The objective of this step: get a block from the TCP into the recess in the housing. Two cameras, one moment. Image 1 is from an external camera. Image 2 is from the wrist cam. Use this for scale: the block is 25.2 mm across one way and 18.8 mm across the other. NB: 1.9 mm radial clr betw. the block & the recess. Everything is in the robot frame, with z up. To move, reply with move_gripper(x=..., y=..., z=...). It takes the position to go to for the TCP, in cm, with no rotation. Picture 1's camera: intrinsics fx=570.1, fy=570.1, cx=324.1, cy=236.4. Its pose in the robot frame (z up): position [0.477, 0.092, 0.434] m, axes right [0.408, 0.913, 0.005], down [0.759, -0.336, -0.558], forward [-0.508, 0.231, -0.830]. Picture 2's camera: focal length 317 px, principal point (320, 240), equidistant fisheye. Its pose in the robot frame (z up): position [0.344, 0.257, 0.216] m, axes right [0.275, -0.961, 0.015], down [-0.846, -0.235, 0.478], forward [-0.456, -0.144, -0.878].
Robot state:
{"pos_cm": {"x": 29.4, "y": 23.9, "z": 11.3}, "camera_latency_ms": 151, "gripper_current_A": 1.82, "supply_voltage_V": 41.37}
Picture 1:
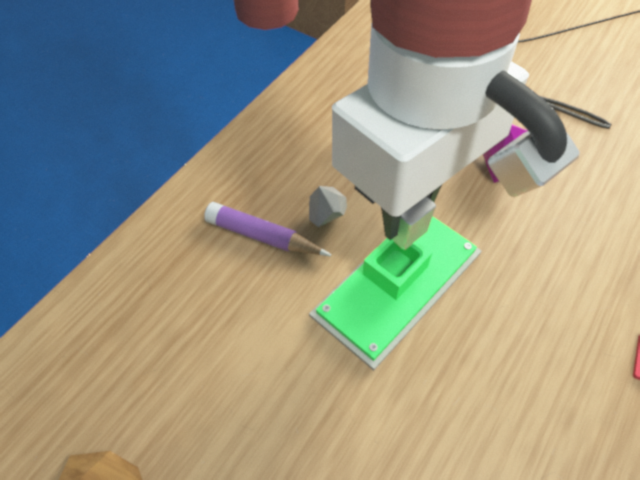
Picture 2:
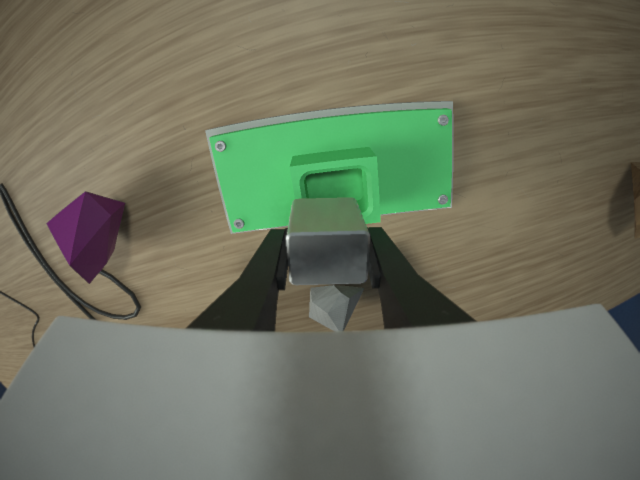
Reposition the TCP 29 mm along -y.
move_gripper(x=29.4, y=21.0, z=11.3)
